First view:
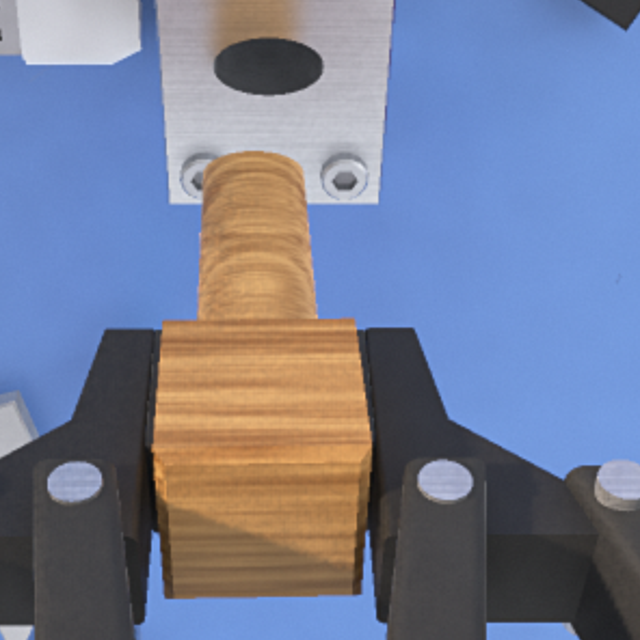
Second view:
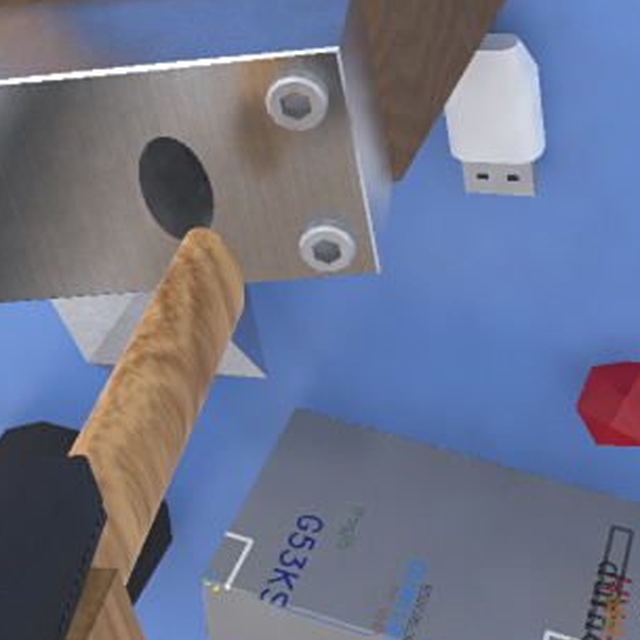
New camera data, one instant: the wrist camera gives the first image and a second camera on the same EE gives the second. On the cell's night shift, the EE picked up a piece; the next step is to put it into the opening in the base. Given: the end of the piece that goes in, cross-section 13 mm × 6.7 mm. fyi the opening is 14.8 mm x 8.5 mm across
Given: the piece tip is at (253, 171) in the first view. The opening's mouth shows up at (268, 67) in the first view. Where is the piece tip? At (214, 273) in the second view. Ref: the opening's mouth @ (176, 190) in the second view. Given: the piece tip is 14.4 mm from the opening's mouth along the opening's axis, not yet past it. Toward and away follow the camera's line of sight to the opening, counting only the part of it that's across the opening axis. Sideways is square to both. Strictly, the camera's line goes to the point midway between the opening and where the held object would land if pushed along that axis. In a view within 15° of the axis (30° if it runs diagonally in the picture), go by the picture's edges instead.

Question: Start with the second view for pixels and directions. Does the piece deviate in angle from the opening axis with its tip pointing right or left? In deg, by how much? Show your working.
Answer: Tip at (214, 273)
30 mm back along its center line: (115, 481)
If it were straight, that would be at (147, 484)
The difference has a component of 31.2 px left
At about 11.68 px/mm, that's 31.2 / 11.68 = 2.7 mm
Its tail end leans asin(2.7 / 30) = 5° that way, so its tip points right
Answer: 5° right

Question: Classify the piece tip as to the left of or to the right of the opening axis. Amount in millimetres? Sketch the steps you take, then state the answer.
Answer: Tip at (214, 273), opening at (176, 190)
Gap along the axis ≈ 14.4 mm
Pushed straight in, it lands at (237, 199)
Its miss has a component of 60.8 px right
Scale that way ≈ 8.58 px/mm
Offset = 60.8 / 8.58 = 7.1 mm
Answer: 7.1 mm right

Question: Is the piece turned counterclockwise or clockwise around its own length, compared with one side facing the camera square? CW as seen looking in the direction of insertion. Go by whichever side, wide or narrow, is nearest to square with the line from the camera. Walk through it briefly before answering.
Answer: Across its tip, its midline runs from (191, 274) to (237, 273)
Square to the camera, that would run from (192, 263) to (236, 283)
So it's rolled about 32° counterclockwise
Answer: counterclockwise
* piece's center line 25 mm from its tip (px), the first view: (256, 276)
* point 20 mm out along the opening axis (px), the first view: (269, 148)
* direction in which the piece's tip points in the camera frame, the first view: [-0.03, -0.62, 0.78]
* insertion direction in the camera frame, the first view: [-0.02, -0.69, 0.72]
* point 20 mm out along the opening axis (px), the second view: (134, 295)
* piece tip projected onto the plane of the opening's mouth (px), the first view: (253, 113)

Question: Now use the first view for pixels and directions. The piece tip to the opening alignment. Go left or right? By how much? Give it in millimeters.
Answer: 2.0 mm right

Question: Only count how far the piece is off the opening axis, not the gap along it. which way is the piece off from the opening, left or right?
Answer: left
